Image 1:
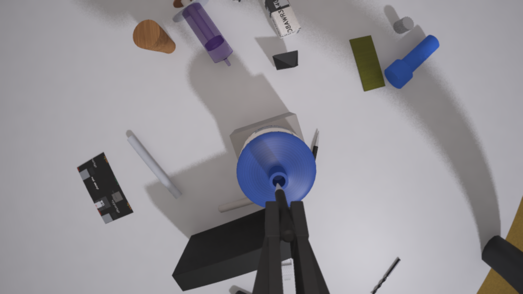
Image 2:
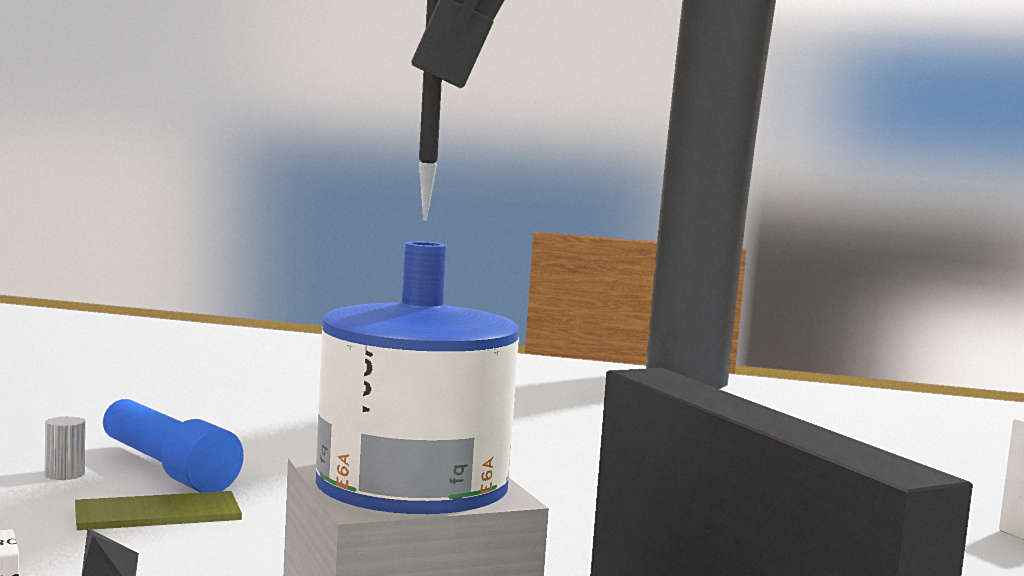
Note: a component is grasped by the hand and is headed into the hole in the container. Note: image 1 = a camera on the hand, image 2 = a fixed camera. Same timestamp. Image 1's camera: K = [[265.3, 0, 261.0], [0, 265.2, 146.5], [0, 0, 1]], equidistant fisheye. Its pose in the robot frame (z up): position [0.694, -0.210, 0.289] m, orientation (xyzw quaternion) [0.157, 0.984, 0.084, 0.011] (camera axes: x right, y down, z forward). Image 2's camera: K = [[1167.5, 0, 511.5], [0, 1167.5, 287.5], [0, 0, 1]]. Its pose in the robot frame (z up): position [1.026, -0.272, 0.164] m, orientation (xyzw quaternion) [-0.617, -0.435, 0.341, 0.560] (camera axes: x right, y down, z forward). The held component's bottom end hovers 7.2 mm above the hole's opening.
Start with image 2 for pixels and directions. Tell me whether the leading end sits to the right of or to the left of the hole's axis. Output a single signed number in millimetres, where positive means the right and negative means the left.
-0.6
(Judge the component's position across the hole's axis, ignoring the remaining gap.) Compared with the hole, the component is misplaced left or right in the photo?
Left
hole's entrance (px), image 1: (278, 181)
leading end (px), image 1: (277, 183)
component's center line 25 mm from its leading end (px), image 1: (280, 198)
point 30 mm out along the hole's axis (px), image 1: (282, 198)
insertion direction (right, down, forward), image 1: [-0.01, -0.17, 0.99]
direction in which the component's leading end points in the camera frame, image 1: [-0.01, -0.17, 0.99]
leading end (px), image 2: (425, 220)
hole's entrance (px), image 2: (425, 243)
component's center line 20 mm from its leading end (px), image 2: (428, 152)
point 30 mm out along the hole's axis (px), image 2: (431, 142)
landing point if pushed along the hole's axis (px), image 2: (423, 244)
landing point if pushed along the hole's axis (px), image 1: (276, 180)
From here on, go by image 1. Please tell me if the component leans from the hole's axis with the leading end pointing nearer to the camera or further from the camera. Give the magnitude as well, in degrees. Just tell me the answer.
0°
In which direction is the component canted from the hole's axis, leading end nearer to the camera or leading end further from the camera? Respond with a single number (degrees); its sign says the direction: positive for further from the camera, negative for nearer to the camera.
0
